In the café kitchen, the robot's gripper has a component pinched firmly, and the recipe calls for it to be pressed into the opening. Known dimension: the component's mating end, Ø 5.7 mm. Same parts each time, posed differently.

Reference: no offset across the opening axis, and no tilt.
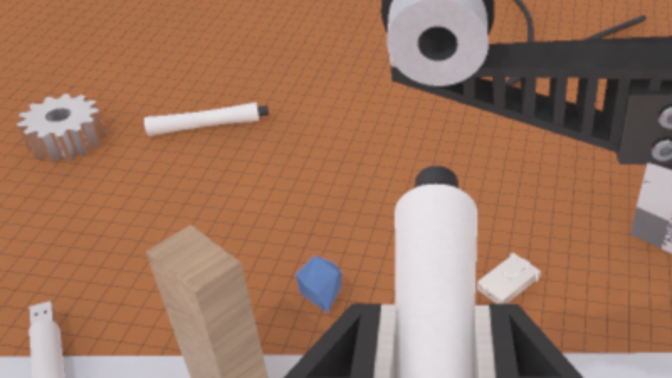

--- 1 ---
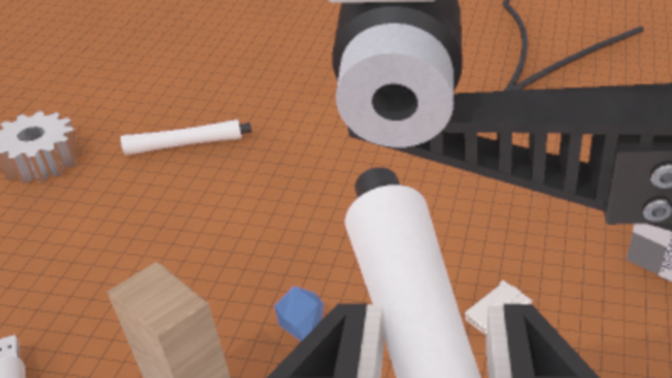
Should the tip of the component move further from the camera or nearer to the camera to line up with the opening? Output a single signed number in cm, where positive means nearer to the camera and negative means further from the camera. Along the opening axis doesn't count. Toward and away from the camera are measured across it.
0.3

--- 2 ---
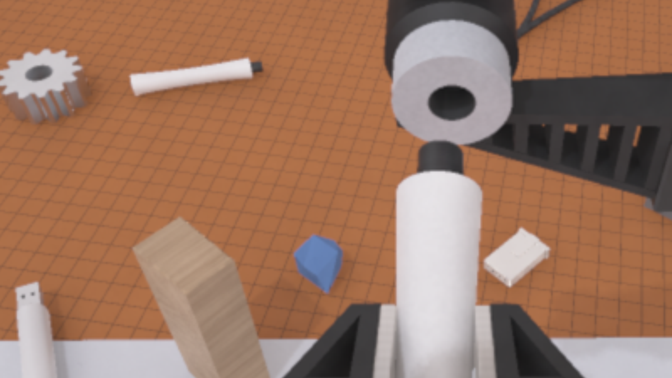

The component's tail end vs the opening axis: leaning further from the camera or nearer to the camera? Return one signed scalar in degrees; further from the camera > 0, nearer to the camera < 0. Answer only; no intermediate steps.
8.7

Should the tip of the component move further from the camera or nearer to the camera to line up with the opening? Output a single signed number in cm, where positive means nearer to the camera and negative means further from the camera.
-0.1

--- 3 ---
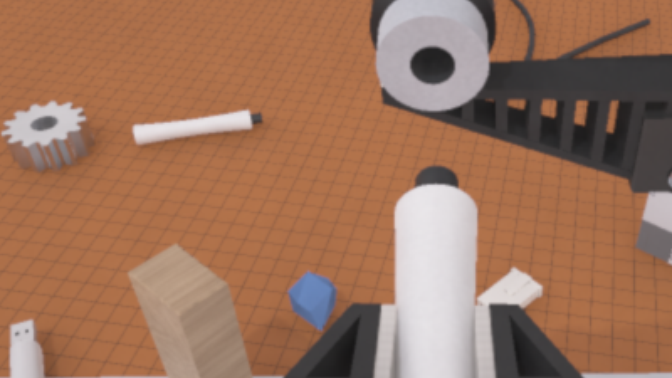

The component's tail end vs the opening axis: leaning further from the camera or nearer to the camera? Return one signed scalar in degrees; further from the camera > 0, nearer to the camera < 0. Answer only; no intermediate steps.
0.0

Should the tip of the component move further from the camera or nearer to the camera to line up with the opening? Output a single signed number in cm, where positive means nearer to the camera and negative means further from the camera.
0.5

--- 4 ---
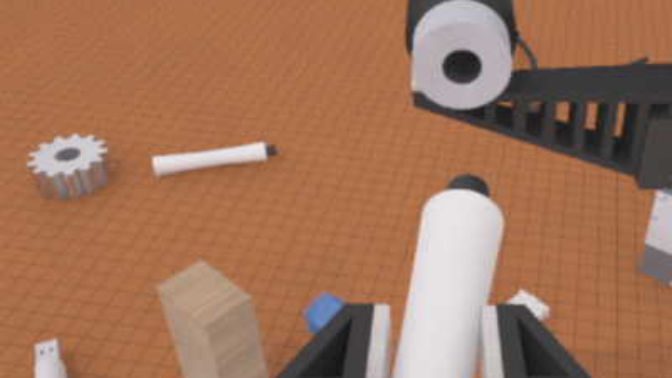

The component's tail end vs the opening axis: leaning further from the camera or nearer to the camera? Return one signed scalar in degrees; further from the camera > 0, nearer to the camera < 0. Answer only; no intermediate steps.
-0.7

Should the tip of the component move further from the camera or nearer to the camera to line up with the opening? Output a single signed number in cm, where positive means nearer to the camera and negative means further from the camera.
0.0

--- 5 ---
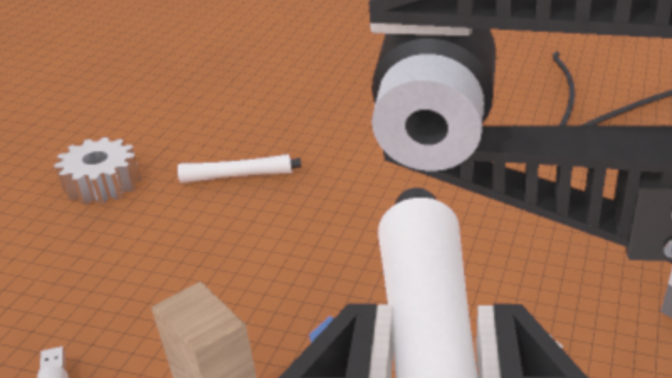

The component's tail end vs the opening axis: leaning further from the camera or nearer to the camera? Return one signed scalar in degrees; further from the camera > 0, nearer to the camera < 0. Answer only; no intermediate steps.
-8.1

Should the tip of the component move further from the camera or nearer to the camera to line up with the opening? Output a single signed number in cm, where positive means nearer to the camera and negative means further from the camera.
0.2

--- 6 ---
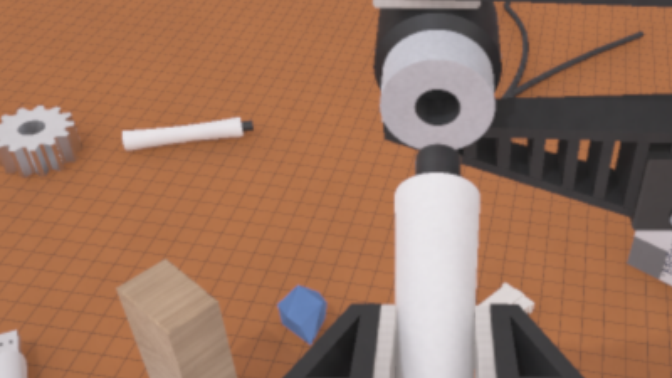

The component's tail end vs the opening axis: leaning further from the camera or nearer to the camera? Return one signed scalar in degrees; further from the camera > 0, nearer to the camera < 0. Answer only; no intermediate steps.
12.0

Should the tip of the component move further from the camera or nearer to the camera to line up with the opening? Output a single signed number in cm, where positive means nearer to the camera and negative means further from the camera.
-0.3

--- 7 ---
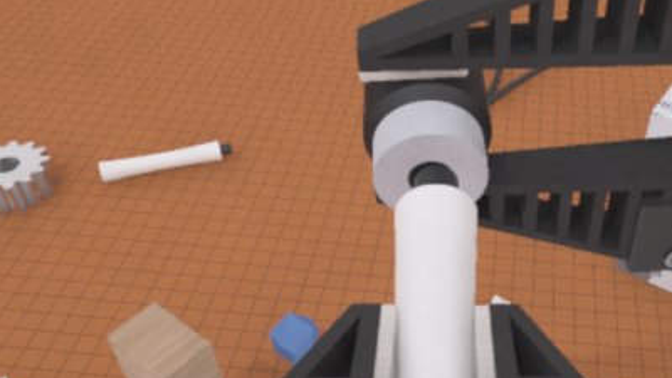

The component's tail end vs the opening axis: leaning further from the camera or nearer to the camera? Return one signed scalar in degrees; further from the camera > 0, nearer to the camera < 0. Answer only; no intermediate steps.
-0.7

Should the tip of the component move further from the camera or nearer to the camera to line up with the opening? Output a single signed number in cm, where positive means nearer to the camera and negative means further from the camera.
-0.5
